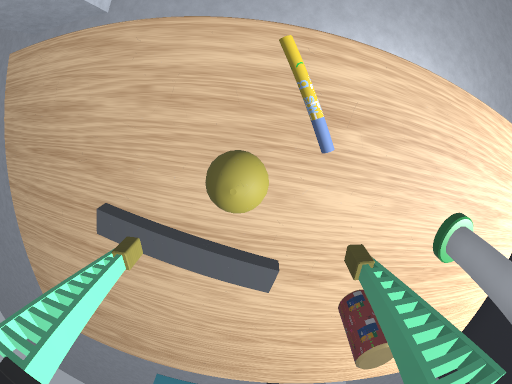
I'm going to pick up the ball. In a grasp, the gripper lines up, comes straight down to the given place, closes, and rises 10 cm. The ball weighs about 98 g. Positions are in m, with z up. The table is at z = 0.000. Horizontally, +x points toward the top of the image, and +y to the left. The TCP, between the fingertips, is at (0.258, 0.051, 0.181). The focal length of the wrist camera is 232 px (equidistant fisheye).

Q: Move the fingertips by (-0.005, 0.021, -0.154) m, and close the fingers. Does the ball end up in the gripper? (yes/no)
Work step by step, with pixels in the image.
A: Open fingertips: (190, 176) and (281, 178)
Their height above the table: 0.027 m
Way in: clear.
The fingers overlap it by 0.041 m from their tips.
Width at the pads: 0.067 m
Once gripped, the pads press on it head-on.
Weight: about 98 g
Center of mass: (237, 181), 0.003 m horizontally from the middle of where it's gripped
The pads can hold that.
Answer: yes
